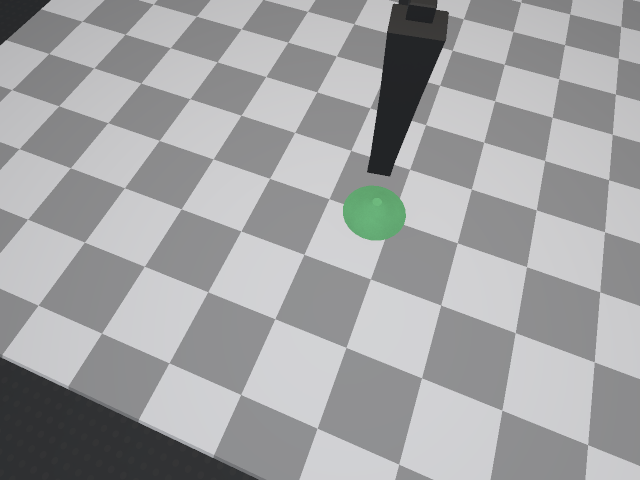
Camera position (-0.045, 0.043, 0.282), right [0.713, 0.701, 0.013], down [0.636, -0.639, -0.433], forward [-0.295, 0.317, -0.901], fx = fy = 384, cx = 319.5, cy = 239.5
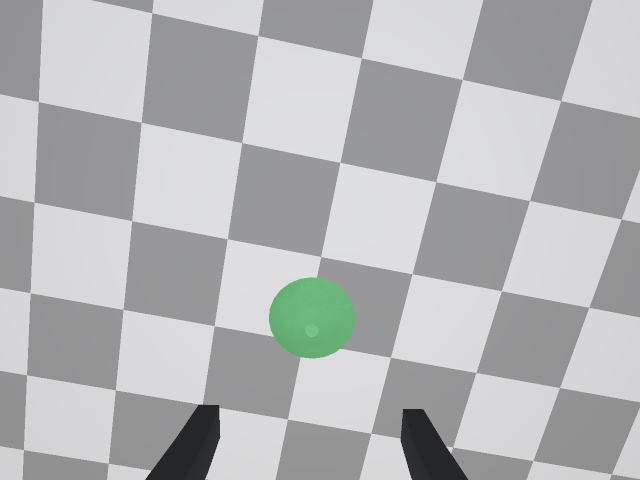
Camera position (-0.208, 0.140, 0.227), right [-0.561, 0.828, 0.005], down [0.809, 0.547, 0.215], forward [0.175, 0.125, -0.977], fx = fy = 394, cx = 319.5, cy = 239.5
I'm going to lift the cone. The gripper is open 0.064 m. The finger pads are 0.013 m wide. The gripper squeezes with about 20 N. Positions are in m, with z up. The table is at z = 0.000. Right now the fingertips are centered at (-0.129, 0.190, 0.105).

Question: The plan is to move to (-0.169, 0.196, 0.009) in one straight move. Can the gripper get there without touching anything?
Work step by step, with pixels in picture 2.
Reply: Path of the gripper's tip: (310, 423) to (360, 266)
Height above the table: 0.105 m to 0.009 m
Nothing is in the way.
Answer: Yes.
